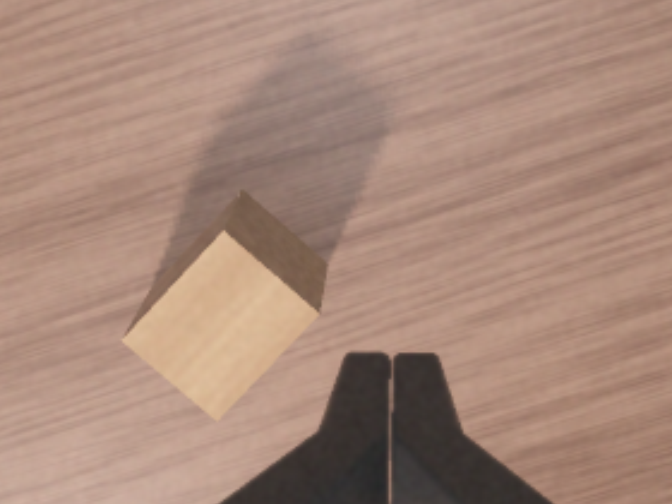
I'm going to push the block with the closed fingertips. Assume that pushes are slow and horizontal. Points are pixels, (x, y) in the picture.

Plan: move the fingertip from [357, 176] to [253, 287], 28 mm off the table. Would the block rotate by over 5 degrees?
No
